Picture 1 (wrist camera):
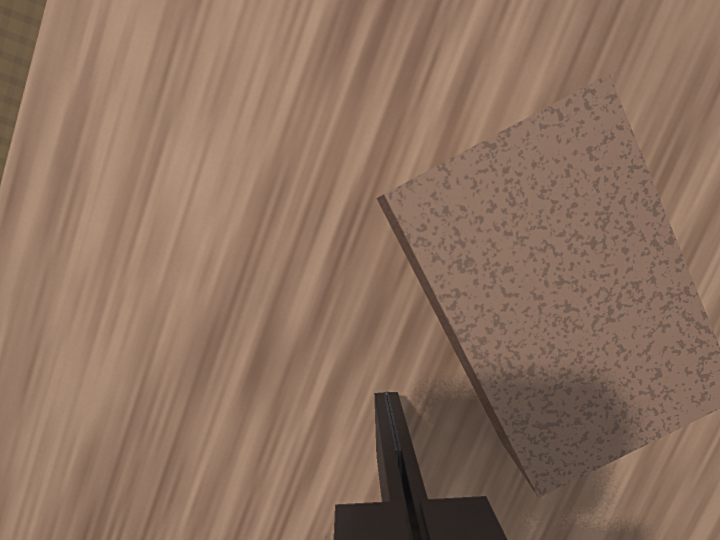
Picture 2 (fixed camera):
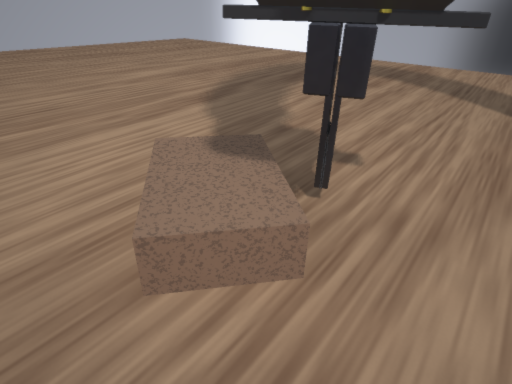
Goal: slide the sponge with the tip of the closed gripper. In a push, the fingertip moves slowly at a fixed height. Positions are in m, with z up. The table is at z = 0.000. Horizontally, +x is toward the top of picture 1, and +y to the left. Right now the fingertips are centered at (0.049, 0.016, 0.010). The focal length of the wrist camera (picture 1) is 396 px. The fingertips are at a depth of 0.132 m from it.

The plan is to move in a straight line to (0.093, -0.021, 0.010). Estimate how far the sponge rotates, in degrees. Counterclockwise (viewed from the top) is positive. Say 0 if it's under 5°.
-21
